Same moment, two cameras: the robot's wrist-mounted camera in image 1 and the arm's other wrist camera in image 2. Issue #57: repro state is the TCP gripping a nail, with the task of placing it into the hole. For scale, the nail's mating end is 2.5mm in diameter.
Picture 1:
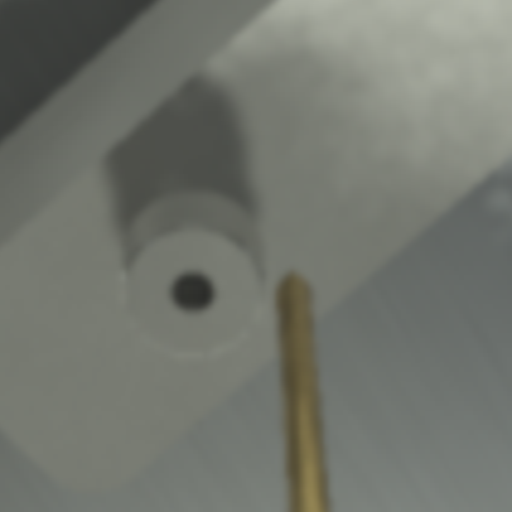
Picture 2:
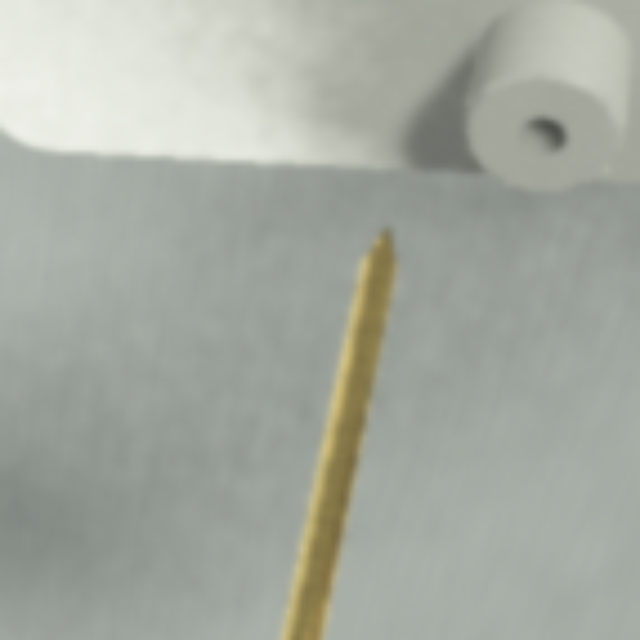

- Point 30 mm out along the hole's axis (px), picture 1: [189, 461]

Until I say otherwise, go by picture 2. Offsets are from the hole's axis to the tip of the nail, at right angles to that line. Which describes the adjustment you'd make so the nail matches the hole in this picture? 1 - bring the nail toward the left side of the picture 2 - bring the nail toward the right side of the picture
2

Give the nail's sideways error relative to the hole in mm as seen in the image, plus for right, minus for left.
-9.1 mm
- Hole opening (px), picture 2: [542, 136]
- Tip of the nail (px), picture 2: [387, 229]
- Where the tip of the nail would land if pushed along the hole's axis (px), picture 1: [287, 221]

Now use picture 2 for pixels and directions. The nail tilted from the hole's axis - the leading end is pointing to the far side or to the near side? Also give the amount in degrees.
0°

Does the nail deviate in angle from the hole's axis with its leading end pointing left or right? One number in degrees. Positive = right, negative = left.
0
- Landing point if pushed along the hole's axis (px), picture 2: [410, 122]
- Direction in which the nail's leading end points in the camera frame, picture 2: [0.20, -0.80, 0.56]
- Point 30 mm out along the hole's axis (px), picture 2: [490, 461]
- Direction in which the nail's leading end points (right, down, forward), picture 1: [-0.01, -0.37, 0.93]
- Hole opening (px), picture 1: [192, 292]
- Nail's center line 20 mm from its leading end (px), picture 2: [341, 451]
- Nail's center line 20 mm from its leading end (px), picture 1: [300, 385]
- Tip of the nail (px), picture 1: [291, 272]
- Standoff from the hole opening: 10.8 mm
